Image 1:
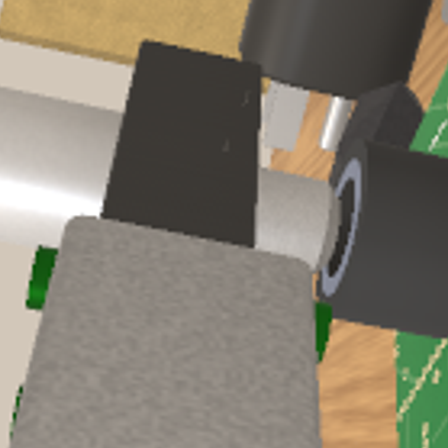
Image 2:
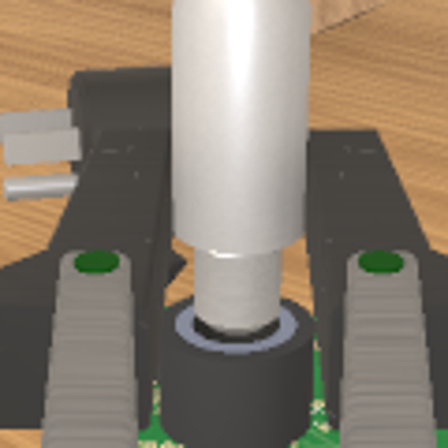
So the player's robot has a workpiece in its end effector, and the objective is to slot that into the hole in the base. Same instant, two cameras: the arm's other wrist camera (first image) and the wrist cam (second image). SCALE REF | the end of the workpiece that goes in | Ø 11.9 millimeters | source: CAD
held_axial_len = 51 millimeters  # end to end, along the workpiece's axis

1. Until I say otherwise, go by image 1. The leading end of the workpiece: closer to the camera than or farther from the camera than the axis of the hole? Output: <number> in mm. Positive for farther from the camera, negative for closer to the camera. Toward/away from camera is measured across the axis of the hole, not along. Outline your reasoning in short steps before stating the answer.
Image 1: tip at x=330, y=232, hole at x=340, y=227
Image 2: tip at x=236, y=320, hole at x=236, y=323
Let g be the gap along the axis, d the offset away from image 1's camera, and s the offset downward in image 1
s ≈ 0.9 mm
In image 1 it looks 1.1 mm out along the axis: 0.98 g + 0.2 d = 1.1
In image 2 it looks 0.1 mm across the axis (right is positive): -0.63 d - 0.78 s = 0.1
Solving: g = 1.4 mm, d = -1.3 mm
Answer: -1.3

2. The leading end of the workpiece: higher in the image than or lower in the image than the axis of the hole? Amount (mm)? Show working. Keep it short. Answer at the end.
Tip at x=330, y=232, hole at x=340, y=227
Gap along the axis ≈ 1.4 mm
Pushed straight in, it lands at x=341, y=234
Its miss has a component of 7.1 px down in the image
Scale that way ≈ 8.29 px/mm
Offset = 7.1 / 8.29 = 0.9 mm
Answer: 0.9 mm lower
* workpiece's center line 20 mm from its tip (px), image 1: x=167, y=198
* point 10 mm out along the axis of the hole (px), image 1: x=260, y=210
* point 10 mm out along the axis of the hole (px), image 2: x=236, y=258
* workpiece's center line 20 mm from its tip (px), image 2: x=238, y=185
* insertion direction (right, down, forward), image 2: [-0.01, 0.95, 0.32]
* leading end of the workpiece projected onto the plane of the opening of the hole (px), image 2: x=236, y=328
